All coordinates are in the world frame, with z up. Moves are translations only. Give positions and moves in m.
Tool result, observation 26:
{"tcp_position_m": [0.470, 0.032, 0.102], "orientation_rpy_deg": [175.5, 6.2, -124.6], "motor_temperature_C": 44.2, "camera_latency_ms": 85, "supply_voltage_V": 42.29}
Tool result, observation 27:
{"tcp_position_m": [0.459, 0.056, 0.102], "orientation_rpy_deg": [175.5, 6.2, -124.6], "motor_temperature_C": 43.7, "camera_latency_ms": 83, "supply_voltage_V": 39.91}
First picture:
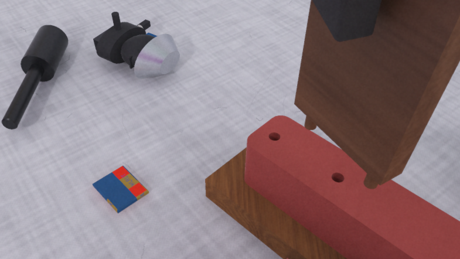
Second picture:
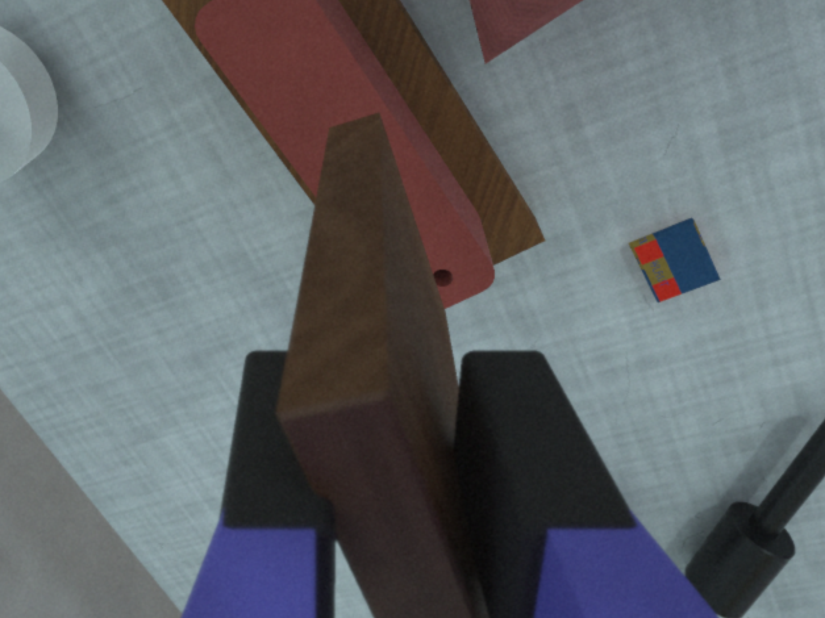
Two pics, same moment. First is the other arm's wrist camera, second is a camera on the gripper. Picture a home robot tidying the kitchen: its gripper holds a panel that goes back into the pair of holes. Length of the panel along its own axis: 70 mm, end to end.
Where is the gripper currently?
[0.459, 0.056, 0.102]

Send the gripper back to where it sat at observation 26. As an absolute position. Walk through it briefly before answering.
Now at [0.459, 0.056, 0.102]
Move by [0.011, -0.024, 0.000]
x: 0.459 + 0.011 = 0.470
y: 0.056 - 0.024 = 0.032
z: 0.102 + 0.000 = 0.102
Answer: [0.470, 0.032, 0.102]

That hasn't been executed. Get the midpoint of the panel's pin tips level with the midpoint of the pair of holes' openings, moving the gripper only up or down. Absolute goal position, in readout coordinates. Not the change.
[0.459, 0.056, 0.087]
